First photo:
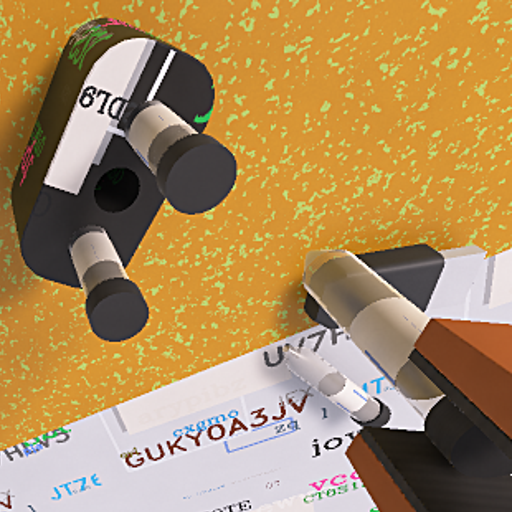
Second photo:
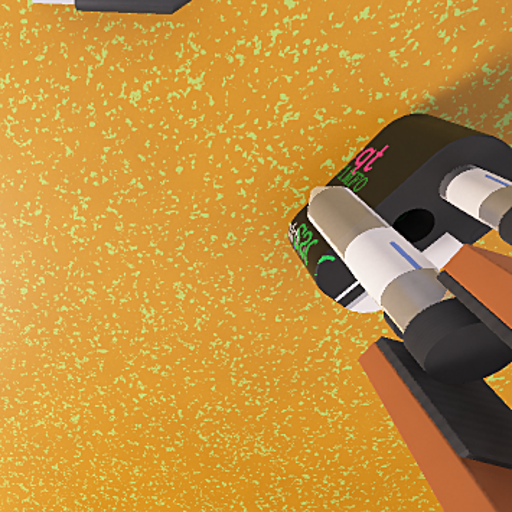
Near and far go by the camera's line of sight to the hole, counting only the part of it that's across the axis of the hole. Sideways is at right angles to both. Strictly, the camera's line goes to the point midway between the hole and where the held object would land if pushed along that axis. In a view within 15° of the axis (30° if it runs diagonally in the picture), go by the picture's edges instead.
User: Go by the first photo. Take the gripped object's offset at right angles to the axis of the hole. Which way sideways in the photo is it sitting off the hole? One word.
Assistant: right
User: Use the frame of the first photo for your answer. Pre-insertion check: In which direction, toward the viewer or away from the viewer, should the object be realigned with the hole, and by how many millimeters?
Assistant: Toward the viewer, 38.1 mm
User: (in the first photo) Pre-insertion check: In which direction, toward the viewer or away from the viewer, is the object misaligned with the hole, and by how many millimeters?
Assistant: Away from the viewer, 38.1 mm
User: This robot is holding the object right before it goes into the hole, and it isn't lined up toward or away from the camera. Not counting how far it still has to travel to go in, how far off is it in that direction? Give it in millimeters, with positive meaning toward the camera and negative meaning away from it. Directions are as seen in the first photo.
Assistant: -38.1 mm
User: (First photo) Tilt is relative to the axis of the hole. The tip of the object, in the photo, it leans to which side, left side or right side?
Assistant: right
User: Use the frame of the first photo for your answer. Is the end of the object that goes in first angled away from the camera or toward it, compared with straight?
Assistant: away
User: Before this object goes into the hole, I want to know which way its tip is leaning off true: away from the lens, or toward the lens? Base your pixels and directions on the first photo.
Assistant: Away from the lens
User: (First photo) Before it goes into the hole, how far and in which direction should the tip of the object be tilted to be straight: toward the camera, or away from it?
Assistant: 7° toward the camera
